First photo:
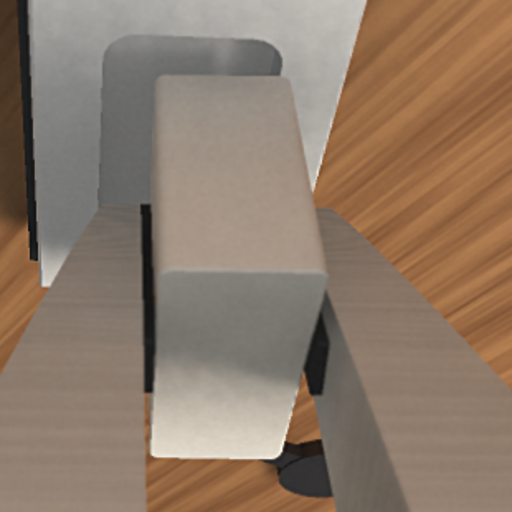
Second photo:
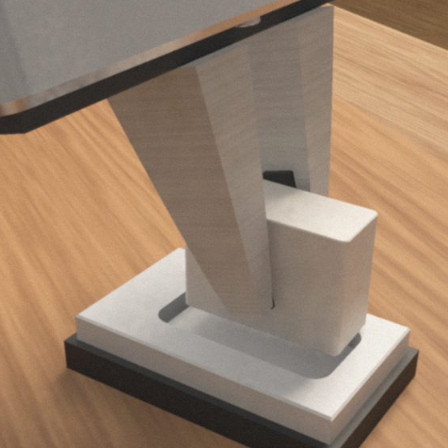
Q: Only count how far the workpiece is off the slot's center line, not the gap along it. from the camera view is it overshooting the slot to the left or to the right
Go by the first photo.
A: to the right
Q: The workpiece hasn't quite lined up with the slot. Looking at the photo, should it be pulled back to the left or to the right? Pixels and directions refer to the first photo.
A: It should be pulled back to the left.
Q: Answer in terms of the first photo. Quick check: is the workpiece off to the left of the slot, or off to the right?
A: It's off to the right.
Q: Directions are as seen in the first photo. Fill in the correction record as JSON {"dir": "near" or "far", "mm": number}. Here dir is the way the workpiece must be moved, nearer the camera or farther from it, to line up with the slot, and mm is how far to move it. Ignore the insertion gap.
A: {"dir": "near", "mm": 2}
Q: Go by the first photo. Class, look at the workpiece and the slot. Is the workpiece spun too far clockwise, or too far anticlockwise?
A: anticlockwise
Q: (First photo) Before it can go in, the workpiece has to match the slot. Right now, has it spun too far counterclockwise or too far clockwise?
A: counterclockwise
